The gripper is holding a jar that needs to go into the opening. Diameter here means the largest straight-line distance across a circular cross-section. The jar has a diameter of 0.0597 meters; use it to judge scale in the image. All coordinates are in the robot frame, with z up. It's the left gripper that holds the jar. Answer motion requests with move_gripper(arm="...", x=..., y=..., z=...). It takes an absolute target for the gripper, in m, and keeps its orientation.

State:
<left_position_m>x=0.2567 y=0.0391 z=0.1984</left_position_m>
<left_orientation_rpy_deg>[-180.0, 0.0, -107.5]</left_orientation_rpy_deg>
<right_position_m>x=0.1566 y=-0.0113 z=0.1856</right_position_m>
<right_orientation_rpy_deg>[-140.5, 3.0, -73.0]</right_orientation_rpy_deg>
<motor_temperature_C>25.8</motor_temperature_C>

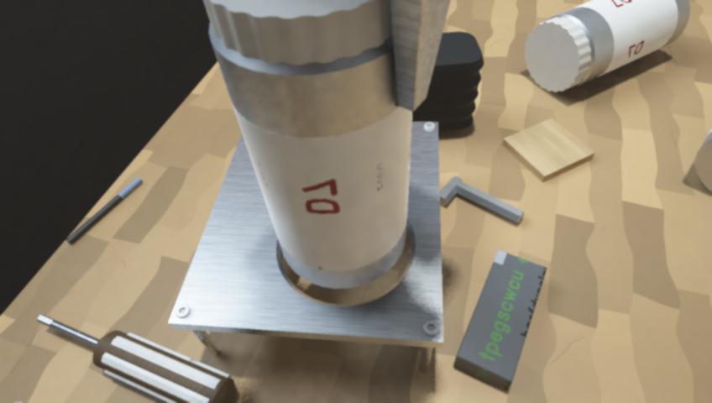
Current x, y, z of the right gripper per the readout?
x=0.1566 y=-0.0113 z=0.1856
